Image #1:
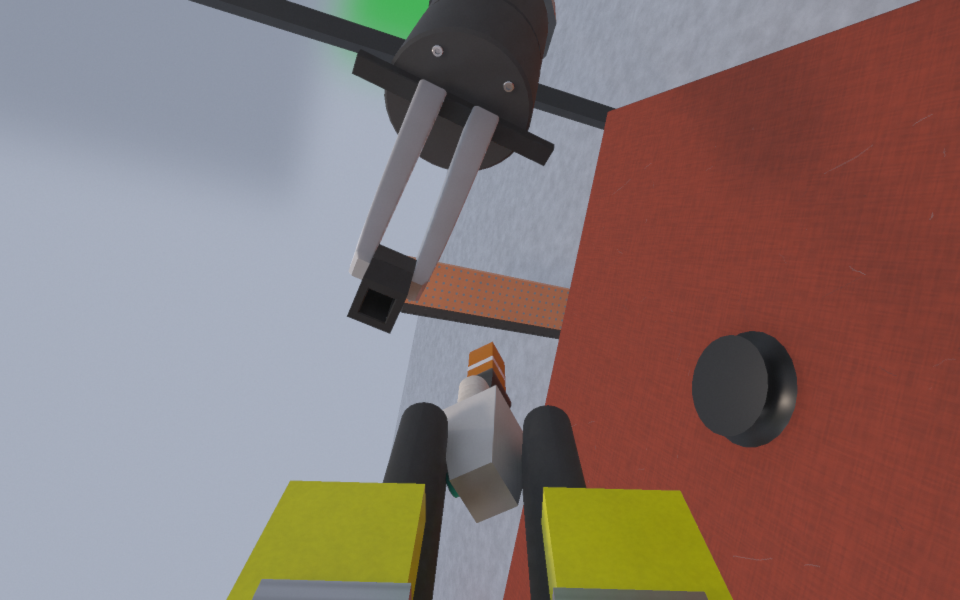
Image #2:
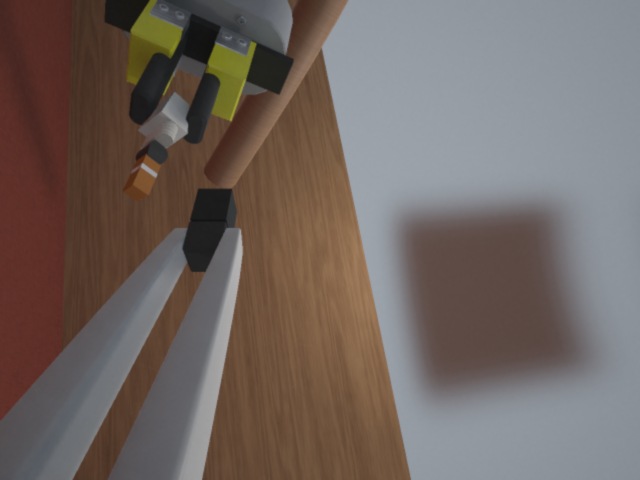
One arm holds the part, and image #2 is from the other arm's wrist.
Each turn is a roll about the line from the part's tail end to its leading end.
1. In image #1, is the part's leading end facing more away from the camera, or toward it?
away

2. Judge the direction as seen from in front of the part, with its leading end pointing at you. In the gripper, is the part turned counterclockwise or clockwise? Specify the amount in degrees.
29 degrees clockwise

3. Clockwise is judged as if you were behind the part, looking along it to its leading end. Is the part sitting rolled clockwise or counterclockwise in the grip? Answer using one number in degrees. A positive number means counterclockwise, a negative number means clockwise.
29
